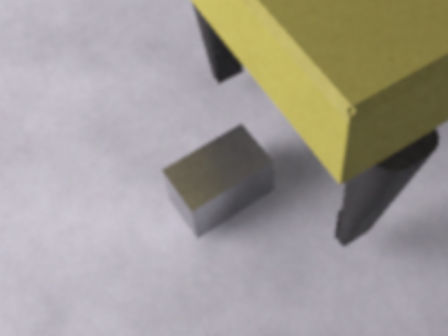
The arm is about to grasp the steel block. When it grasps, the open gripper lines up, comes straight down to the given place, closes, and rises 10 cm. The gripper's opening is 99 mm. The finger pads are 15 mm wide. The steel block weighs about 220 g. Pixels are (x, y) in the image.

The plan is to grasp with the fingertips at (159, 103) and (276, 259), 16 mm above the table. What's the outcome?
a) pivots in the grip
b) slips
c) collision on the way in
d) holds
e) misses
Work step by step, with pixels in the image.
Way in: clear.
The fingers overlap it by 9 mm from their tips.
Width at the pads: 25 mm
Once gripped, the pads press on it head-on.
Weight: about 220 g
Center of mass: (219, 180), 2 mm horizontally from the middle of where it's gripped
The pads can hold that.
Answer: d
